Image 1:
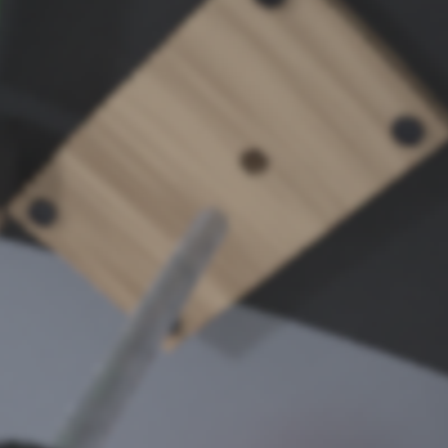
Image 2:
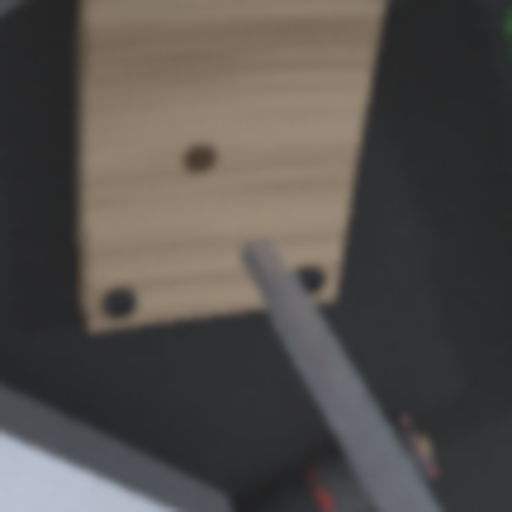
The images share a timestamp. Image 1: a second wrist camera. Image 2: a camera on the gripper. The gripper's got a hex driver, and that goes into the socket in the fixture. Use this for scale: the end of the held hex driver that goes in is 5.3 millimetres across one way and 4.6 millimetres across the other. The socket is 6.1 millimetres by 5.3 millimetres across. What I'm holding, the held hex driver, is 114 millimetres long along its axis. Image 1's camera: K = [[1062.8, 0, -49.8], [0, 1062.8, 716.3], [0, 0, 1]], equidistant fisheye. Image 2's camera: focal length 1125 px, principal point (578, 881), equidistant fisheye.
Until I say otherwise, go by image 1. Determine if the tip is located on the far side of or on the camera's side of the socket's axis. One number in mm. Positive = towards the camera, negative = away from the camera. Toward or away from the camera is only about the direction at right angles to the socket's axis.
0.8

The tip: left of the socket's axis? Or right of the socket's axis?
Left

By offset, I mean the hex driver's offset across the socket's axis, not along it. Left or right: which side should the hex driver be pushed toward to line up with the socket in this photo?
right

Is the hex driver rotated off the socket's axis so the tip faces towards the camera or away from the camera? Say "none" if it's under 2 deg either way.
none

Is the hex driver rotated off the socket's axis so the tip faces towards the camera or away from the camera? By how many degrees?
1 deg towards

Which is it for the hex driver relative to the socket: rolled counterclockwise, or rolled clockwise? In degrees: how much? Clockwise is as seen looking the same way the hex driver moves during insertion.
Can't tell exactly from this view: somewhere between 30 deg clockwise and 10 deg counterclockwise. I'd look again from closer, or from another side.

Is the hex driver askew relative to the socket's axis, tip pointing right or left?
Right

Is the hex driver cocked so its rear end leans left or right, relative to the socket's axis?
Left
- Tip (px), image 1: (214, 220)
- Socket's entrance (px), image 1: (254, 162)
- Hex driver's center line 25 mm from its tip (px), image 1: (170, 290)
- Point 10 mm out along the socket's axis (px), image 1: (246, 182)
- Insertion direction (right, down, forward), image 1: [0.36, -0.75, 0.55]
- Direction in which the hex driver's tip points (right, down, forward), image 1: [0.42, -0.73, 0.53]
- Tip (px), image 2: (256, 251)
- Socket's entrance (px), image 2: (199, 159)
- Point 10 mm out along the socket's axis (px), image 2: (211, 187)
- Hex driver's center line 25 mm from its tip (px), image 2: (313, 347)
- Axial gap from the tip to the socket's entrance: 30.3 mm
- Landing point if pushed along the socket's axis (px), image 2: (216, 156)
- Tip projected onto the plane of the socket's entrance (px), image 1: (243, 153)
